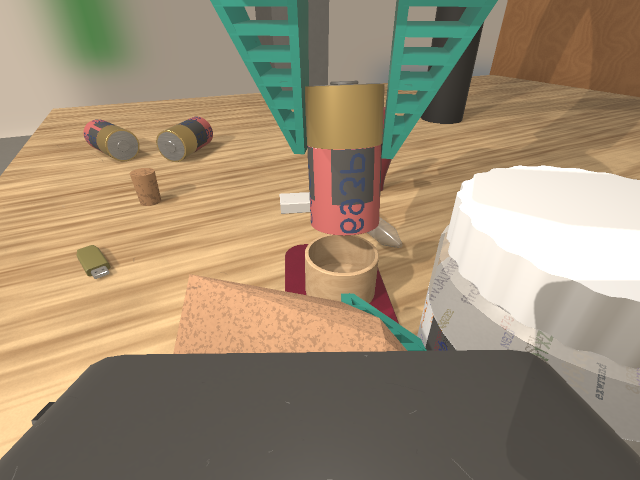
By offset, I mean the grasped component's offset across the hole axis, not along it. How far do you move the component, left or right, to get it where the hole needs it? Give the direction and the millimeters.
1 mm left
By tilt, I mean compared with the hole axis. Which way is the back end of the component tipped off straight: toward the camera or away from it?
The back end is tipped away from the camera.
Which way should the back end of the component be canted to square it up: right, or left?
It should be canted right.
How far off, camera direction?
3 mm too far from the camera.
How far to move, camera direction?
3 mm toward the camera.
